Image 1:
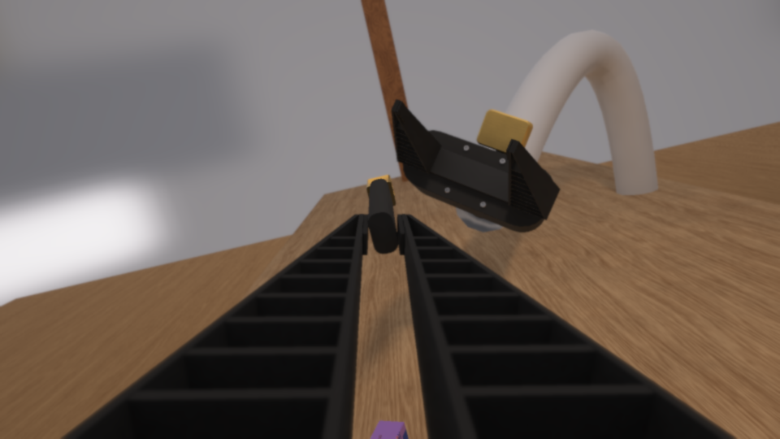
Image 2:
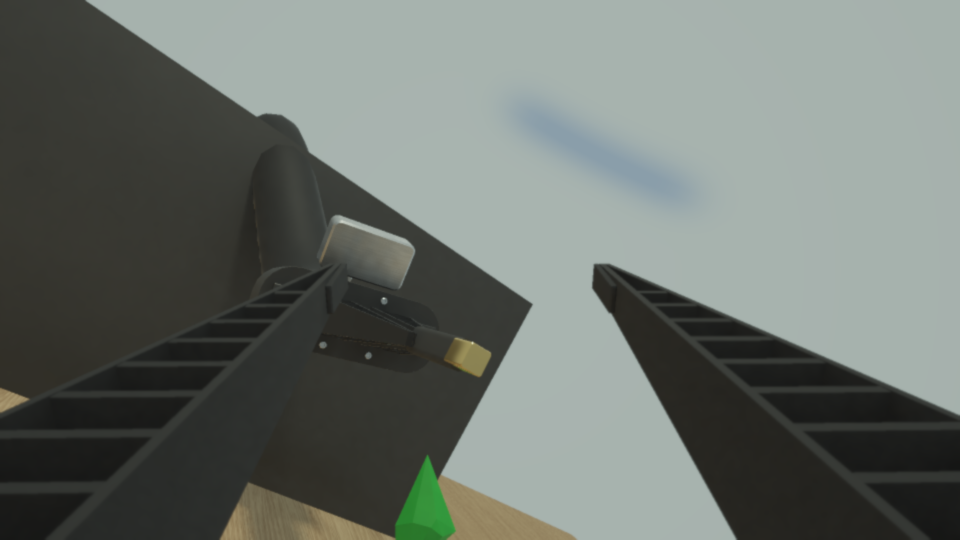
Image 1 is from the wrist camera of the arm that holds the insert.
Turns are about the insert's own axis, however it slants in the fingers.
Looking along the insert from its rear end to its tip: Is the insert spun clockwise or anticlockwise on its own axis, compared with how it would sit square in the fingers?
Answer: Anticlockwise
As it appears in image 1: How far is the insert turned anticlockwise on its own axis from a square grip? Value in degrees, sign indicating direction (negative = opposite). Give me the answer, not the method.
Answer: 14
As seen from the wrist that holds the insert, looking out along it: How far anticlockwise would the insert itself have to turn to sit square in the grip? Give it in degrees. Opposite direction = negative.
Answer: -14
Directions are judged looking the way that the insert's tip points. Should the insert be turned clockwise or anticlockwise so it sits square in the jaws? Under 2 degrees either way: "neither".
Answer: Clockwise
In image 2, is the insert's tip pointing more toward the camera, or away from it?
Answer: Toward
